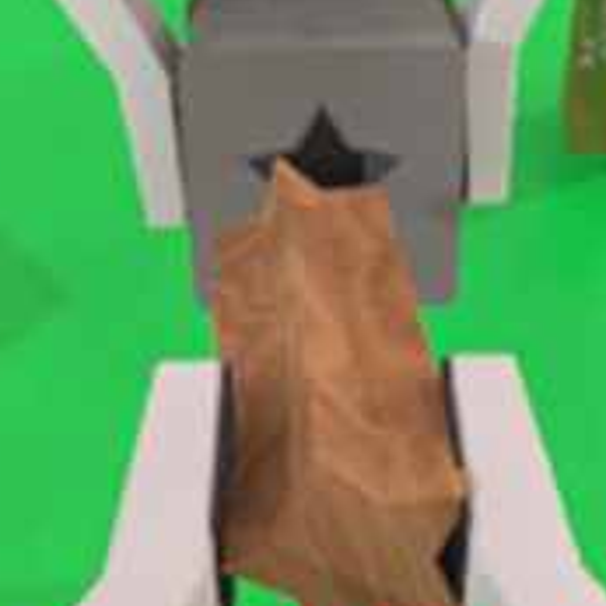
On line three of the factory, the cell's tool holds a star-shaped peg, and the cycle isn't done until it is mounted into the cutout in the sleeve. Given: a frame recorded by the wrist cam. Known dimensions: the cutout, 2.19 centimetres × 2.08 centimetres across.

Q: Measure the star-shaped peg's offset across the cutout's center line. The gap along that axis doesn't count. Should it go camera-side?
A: No.

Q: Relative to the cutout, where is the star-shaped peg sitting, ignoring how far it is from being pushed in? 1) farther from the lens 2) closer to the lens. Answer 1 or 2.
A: 2

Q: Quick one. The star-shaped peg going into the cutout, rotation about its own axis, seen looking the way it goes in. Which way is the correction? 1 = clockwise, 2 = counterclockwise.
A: 1

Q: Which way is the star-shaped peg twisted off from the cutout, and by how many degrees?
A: Counterclockwise, 16°

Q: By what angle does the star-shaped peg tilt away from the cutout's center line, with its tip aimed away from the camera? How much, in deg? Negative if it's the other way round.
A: 0
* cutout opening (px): (323, 186)
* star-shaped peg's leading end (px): (305, 235)
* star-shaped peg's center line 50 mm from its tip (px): (347, 500)
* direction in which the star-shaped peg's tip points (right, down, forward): [-0.09, -0.42, 0.90]
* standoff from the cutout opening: 25 mm
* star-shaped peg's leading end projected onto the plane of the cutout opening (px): (305, 155)
